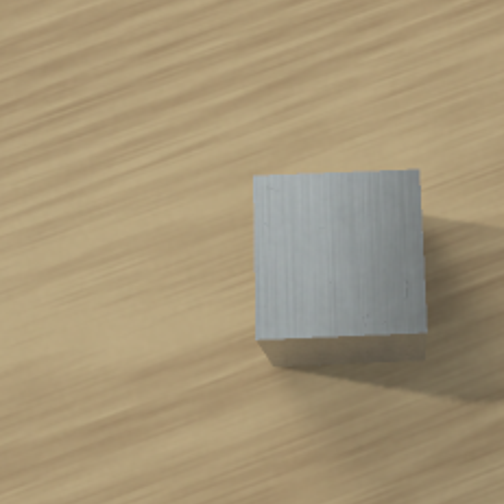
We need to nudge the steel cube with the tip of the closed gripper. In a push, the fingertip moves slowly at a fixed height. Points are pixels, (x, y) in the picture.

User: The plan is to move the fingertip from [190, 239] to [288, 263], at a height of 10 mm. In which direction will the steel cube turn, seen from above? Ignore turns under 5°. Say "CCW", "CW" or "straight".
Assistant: straight
